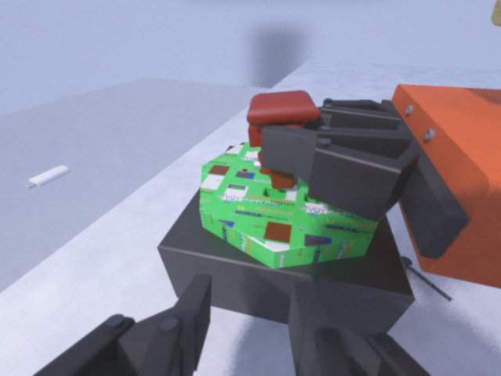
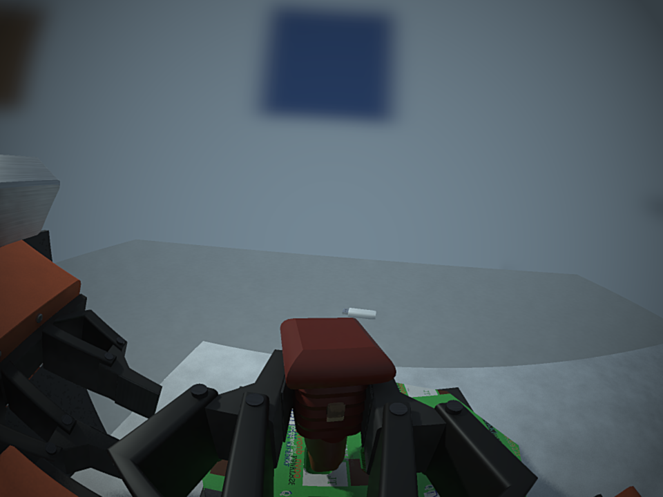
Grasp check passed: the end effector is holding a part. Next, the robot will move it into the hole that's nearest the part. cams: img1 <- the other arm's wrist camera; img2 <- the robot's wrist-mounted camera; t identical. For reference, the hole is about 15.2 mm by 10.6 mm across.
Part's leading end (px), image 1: (282, 184)
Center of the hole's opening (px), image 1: (275, 192)
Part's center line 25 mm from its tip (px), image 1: (281, 150)
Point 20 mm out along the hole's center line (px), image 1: (277, 167)
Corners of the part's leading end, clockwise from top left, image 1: (271, 181), (292, 180), (294, 188), (271, 189)
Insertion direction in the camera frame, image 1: [0.00, 0.80, 0.60]
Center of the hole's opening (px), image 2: (319, 458)
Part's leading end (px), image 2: (322, 458)
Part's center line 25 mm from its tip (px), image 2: (325, 412)
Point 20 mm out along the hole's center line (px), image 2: (321, 428)
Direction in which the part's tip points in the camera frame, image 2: [-0.06, 0.99, 0.11]
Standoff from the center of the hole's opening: 6 mm
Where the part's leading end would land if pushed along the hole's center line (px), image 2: (322, 467)
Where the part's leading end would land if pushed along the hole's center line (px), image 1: (281, 192)
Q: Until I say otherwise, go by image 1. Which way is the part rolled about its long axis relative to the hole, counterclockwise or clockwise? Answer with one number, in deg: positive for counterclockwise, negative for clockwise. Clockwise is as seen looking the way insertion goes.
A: 10
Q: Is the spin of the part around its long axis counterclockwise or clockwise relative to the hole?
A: Counterclockwise
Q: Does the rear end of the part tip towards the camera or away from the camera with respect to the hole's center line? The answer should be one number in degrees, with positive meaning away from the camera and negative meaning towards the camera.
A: 1
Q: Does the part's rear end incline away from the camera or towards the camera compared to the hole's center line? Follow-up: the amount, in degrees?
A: 1° away
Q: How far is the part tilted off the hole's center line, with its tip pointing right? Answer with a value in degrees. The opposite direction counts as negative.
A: 5
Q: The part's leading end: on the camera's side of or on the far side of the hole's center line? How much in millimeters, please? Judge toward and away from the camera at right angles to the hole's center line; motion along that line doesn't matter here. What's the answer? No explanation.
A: 1 mm to the far side
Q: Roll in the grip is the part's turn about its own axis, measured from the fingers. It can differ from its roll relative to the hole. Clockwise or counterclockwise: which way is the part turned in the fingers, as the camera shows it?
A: counterclockwise
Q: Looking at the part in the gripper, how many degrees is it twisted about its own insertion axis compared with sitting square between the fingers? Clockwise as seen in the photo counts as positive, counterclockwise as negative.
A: -13°
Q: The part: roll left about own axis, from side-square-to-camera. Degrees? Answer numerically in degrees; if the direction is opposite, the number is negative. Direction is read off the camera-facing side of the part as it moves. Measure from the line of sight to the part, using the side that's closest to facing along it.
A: -2
